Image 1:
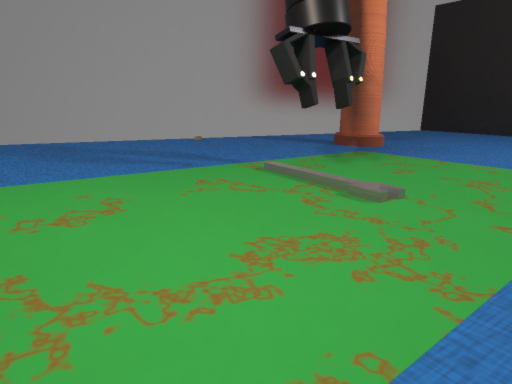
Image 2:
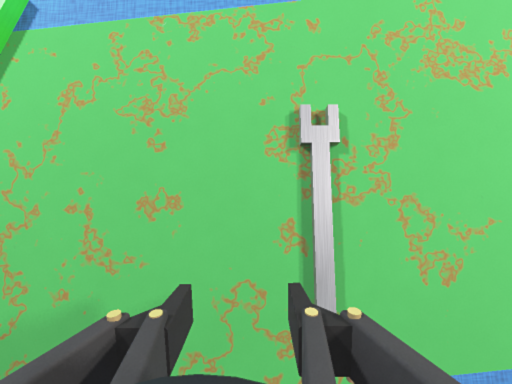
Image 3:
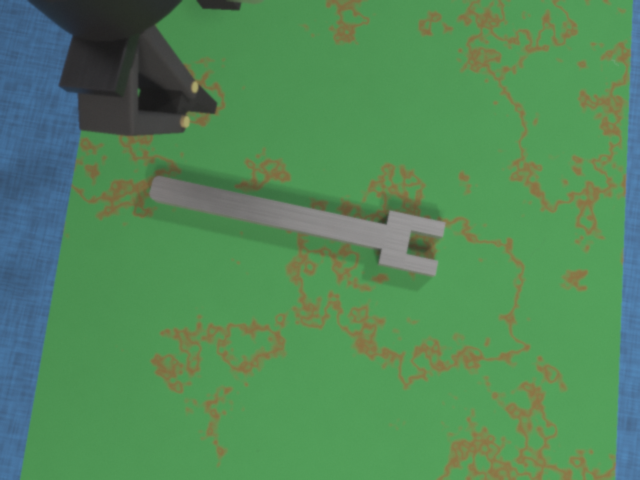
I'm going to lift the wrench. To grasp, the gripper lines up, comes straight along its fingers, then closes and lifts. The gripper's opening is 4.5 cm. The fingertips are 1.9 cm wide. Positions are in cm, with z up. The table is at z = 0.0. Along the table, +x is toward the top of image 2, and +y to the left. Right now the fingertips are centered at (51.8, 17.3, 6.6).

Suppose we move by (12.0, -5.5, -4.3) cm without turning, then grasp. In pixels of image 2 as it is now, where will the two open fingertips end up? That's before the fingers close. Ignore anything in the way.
(291, 106) and (356, 104)

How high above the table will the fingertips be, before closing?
2.4 cm

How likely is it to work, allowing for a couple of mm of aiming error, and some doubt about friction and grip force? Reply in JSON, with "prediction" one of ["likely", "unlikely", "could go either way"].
{"prediction": "unlikely"}

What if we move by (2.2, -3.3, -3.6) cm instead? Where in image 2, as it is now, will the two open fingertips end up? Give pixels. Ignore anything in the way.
(262, 249) and (335, 248)

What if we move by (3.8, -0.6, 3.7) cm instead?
(185, 220) and (316, 218)
